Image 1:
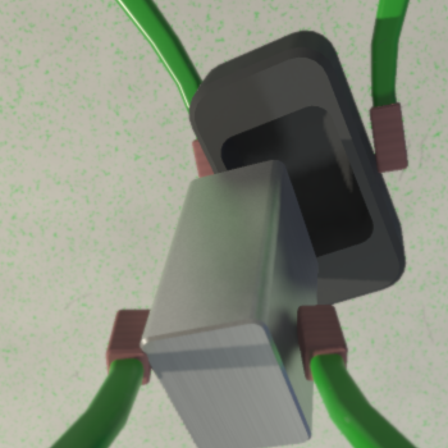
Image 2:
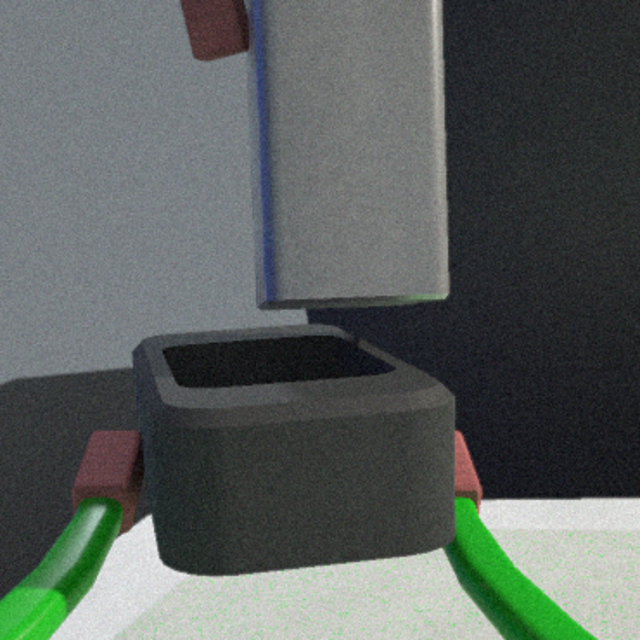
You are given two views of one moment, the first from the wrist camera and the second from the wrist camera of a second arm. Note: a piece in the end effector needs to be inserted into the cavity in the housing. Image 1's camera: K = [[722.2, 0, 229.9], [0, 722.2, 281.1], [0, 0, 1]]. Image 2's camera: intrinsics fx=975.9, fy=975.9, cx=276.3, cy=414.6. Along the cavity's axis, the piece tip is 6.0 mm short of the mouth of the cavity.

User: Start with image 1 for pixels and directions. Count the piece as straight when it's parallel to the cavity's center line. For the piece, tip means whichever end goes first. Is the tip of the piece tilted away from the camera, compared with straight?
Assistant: No
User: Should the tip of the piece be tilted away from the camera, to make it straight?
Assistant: Yes
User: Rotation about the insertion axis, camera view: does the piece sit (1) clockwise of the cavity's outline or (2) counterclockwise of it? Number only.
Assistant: 1
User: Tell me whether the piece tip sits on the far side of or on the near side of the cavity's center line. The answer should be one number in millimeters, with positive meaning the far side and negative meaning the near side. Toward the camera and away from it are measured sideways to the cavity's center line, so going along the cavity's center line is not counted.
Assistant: 8
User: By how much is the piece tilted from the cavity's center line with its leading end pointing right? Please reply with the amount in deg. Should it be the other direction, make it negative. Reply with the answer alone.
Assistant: -3
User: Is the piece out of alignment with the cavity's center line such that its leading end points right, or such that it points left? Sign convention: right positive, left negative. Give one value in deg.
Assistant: -3
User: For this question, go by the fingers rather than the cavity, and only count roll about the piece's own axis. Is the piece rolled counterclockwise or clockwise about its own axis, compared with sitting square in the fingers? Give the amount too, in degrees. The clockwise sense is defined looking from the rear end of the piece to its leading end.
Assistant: 18 degrees counterclockwise
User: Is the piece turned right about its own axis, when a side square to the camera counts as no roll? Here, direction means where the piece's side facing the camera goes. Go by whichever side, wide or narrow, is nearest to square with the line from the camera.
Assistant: No
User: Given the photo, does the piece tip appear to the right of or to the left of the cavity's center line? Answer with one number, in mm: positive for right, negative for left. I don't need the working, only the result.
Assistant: -8
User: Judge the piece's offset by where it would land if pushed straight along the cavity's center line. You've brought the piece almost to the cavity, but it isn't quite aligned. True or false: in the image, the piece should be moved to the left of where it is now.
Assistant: False
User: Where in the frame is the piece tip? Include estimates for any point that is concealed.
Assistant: (255, 225)
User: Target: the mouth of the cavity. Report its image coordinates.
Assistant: (298, 191)
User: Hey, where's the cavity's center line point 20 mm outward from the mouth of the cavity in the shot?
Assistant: (291, 231)
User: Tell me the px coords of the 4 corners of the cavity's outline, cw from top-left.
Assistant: (213, 143), (324, 99), (379, 237), (274, 270)
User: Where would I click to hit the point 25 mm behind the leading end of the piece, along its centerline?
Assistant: (244, 297)
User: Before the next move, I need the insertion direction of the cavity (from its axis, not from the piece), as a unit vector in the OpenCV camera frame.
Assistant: [0.15, -0.52, 0.84]
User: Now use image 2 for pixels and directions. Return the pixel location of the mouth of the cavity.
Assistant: (268, 358)
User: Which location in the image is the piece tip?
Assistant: (343, 305)
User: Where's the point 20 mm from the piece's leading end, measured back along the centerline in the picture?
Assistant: (338, 151)
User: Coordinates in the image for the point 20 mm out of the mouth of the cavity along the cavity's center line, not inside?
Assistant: (261, 201)
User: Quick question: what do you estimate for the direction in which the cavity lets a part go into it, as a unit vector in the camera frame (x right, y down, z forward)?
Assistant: [0.05, 0.97, 0.22]
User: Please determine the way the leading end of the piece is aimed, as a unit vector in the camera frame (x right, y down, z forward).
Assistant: [0.04, 1.00, 0.09]
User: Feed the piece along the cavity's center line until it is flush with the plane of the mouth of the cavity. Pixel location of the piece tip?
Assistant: (345, 349)
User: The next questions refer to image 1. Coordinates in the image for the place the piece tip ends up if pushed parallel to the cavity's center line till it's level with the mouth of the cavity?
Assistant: (258, 214)
